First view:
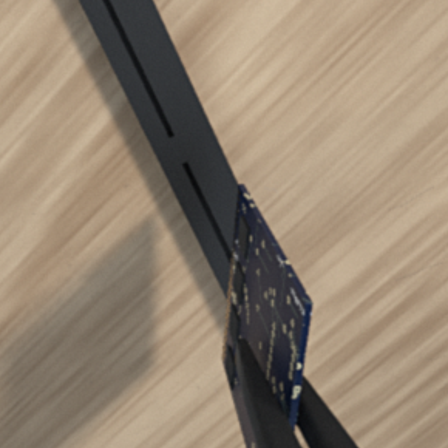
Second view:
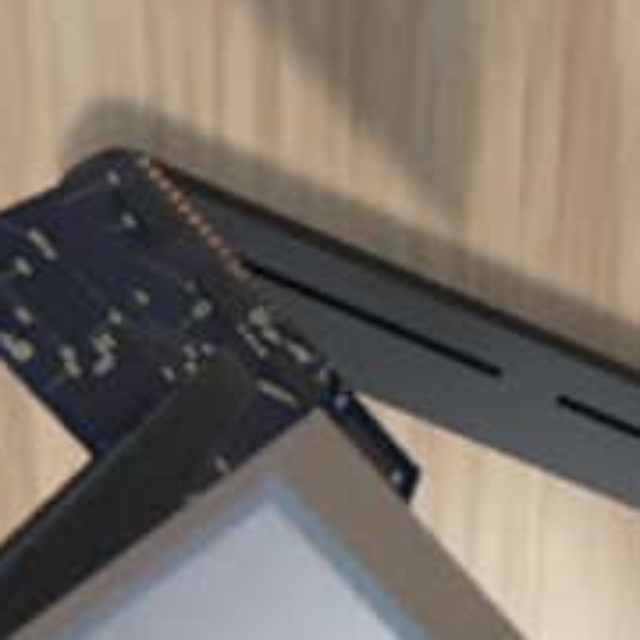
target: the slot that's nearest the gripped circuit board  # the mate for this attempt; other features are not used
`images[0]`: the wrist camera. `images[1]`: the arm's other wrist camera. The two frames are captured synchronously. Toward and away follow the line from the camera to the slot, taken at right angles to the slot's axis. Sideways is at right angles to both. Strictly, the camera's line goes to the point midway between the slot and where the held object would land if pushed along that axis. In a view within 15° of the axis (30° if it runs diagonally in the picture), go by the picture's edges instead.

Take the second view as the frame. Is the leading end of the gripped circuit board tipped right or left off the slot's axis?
left

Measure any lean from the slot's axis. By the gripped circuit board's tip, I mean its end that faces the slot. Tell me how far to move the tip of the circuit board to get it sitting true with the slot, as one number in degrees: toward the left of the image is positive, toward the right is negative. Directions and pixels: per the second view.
-2.4°

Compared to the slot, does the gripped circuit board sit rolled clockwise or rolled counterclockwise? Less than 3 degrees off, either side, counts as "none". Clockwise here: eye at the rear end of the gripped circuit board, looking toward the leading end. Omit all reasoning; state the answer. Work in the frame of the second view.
clockwise

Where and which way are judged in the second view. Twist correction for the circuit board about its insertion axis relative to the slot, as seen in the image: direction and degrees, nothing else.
counterclockwise 27.4°
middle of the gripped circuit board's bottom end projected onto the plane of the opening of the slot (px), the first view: (216, 248)
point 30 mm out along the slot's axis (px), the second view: (267, 371)
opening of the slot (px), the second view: (321, 297)

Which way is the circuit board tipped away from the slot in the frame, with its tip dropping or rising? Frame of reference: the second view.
dropping

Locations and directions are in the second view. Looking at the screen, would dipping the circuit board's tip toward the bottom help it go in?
No
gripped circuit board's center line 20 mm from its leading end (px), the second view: (244, 359)

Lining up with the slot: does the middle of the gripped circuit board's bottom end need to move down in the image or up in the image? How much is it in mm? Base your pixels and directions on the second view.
down, 3.5 mm

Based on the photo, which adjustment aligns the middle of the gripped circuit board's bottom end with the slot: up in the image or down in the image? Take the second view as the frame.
down
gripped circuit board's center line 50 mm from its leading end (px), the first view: (275, 388)
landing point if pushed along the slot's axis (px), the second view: (314, 276)
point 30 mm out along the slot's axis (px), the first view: (249, 284)
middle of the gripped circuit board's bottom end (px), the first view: (232, 275)
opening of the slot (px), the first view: (221, 239)
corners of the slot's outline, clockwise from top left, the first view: (182, 165), (188, 163), (258, 308), (252, 311)
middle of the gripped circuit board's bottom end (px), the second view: (281, 317)
